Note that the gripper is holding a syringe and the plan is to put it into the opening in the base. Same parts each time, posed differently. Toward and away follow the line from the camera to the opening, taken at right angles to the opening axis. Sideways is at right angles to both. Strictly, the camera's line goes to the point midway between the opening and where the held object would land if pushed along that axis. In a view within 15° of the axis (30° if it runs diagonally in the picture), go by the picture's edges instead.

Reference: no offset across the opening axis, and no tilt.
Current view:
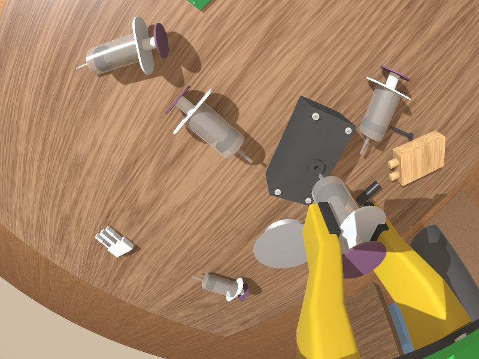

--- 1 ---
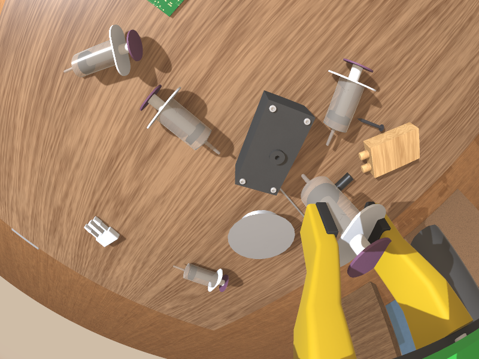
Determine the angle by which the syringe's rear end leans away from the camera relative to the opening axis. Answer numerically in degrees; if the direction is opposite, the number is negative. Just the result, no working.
7

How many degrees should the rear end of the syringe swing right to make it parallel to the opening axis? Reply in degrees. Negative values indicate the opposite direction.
-13

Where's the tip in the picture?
x=303, y=175

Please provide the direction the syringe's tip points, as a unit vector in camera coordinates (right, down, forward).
[-0.26, -0.54, 0.80]

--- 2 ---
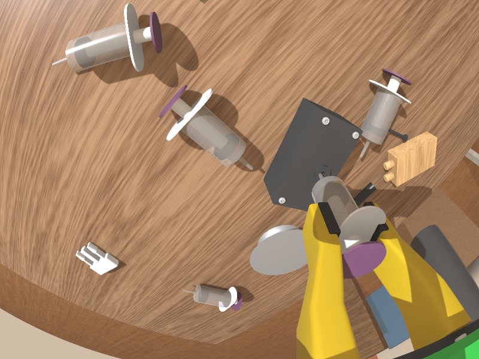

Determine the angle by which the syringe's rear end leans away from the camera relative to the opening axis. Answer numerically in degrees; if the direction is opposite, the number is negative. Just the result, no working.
-5

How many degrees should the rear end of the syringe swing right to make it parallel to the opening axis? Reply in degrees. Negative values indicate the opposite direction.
5

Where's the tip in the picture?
x=320, y=175

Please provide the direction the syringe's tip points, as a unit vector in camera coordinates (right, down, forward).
[0.00, -0.55, 0.84]

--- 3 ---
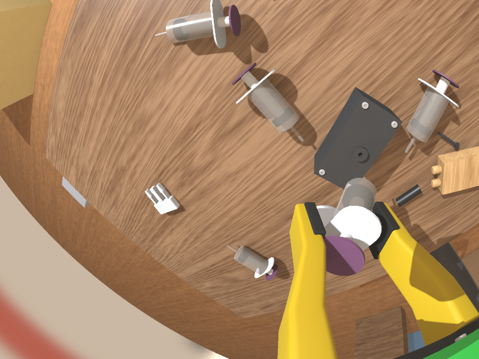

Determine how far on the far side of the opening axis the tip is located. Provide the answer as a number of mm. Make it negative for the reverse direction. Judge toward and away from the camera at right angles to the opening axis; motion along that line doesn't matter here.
7

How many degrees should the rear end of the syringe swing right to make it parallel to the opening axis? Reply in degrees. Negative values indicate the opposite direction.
16

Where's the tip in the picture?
x=364, y=178

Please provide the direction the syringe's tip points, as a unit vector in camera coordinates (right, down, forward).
[0.55, -0.50, 0.67]

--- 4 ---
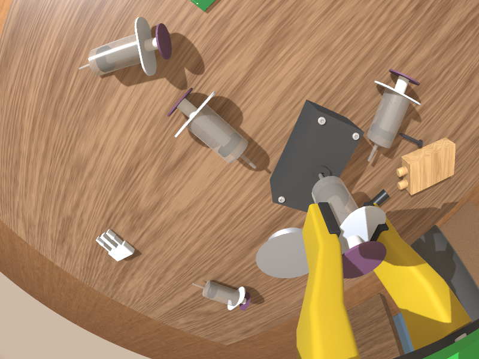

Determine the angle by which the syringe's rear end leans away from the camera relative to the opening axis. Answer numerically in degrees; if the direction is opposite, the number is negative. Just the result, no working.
3

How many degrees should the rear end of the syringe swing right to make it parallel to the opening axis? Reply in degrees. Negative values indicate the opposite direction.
-1

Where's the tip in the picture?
x=320, y=175

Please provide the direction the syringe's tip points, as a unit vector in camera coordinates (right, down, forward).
[0.00, -0.55, 0.84]

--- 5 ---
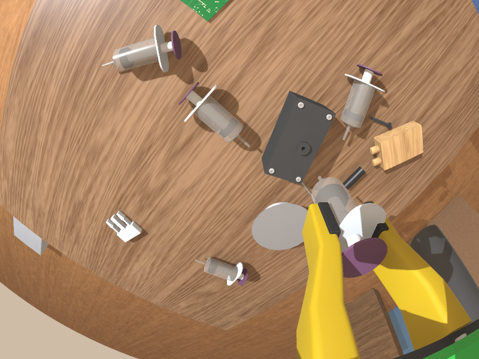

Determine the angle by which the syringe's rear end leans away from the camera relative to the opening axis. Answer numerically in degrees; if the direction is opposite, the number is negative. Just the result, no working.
0

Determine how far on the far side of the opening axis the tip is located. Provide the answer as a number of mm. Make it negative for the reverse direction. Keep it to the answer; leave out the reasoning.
1

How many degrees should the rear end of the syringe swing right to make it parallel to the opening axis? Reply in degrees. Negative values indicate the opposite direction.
0

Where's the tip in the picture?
x=319, y=177

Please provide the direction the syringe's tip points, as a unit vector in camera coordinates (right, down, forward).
[0.00, -0.51, 0.86]
